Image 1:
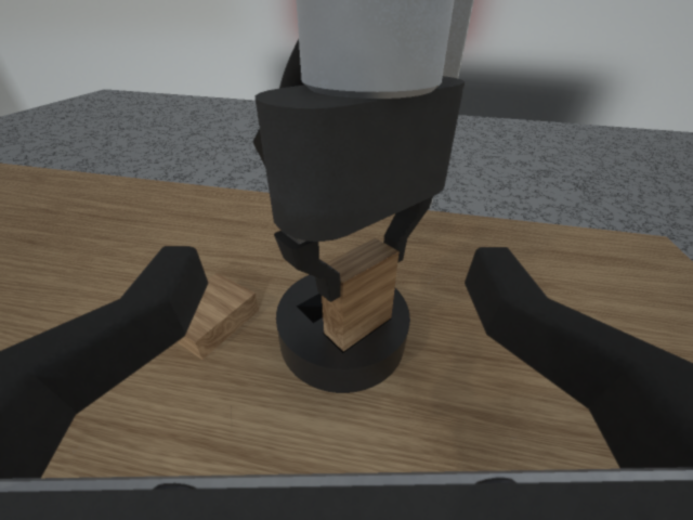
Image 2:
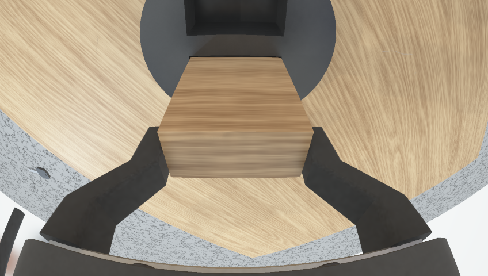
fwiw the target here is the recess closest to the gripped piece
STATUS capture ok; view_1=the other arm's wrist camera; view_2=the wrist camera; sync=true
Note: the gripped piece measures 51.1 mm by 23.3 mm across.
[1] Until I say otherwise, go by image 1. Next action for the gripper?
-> It's lined up and straight, so guide it straight in.
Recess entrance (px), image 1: (358, 325)
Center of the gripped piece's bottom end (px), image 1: (358, 324)
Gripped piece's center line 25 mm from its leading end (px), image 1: (359, 302)
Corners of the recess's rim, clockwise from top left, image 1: (322, 332), (370, 302), (391, 318), (342, 353)
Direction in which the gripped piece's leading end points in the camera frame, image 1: [0.00, 0.80, 0.59]
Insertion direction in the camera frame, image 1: [-0.03, 0.78, 0.62]
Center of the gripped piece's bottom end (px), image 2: (235, 75)
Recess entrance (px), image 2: (235, 74)
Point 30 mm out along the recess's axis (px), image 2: (234, 103)
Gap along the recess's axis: 0.7 mm
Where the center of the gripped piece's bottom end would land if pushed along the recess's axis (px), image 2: (235, 74)
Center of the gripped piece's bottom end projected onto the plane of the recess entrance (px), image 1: (358, 325)
